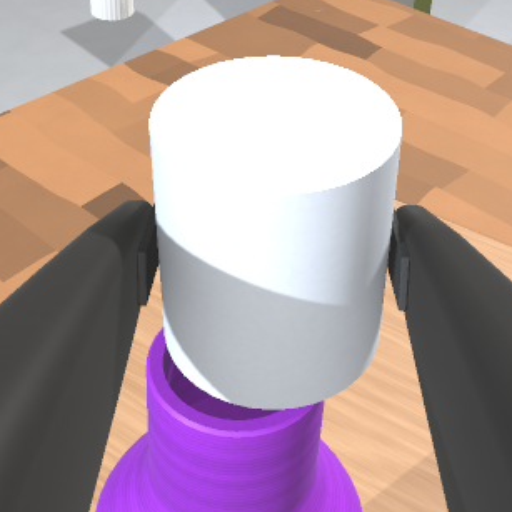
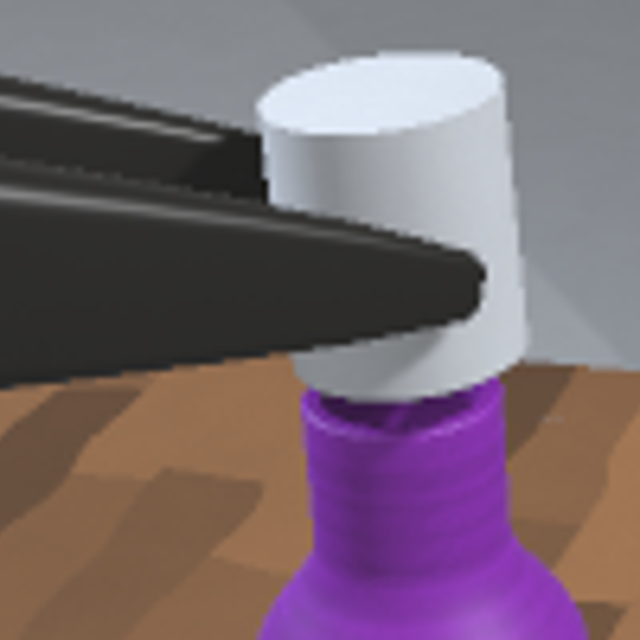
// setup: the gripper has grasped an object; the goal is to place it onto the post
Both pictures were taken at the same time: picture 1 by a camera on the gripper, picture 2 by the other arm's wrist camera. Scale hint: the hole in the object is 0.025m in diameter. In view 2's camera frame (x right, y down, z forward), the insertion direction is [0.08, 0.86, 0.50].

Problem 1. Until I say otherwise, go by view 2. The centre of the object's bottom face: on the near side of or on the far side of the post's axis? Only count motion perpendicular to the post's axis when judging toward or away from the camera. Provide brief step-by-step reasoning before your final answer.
View 2: lower end at (410, 353), post at (401, 391)
View 1: lower end at (271, 323), post at (237, 359)
Let g be the gap along the axis, d the offset away from view 2's camera, and s the offset to the right in view 2
s ≈ 1.4 mm
In view 2 it looks 4.4 mm out along the axis: 0.9 g + 0.43 d = 4.4
In view 1 it looks 4.2 mm across the axis (right is positive): -0.95 d + 0.32 s = 4.2
Solving: g = 6.8 mm, d = -3.9 mm
Answer: Near side
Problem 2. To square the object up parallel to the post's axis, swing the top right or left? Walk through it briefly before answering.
Lower end at (410, 353)
30 mm back along its center line: (381, 105)
If it were straight, that would be at (392, 107)
The difference has a component of 10.6 px left
At about 8.99 px/mm, that's 10.6 / 8.99 = 1.2 mm
Its top leans asin(1.2 / 30) = 2° that way, so its lower end points right
Answer: Right
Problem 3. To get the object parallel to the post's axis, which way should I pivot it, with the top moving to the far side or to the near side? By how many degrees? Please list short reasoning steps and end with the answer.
If it were straight, the object would be seen about 65° from end-on
It's seen about 67° from end-on
Its top leans 67 - 65 = 2° to the far side, so its lower end points to the near side
Answer: Near side, 2°
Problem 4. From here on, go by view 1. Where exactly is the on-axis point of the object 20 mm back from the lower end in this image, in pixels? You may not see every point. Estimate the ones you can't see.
(274, 200)
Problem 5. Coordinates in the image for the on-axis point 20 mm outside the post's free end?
(243, 241)
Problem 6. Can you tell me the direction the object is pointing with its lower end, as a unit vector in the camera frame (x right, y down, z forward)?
[-0.01, 0.84, 0.54]
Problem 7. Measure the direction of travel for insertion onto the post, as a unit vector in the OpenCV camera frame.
[-0.05, 0.86, 0.51]
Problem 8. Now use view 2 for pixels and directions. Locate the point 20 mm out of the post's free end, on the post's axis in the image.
(389, 234)
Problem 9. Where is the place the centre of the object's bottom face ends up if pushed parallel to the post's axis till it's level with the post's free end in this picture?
(414, 404)
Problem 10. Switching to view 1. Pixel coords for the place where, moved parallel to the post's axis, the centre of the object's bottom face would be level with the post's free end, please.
(269, 360)
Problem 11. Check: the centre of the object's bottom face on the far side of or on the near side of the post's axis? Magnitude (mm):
Far side, 0.2 mm
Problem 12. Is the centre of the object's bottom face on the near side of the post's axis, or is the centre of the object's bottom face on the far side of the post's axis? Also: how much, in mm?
Far side, 0.2 mm
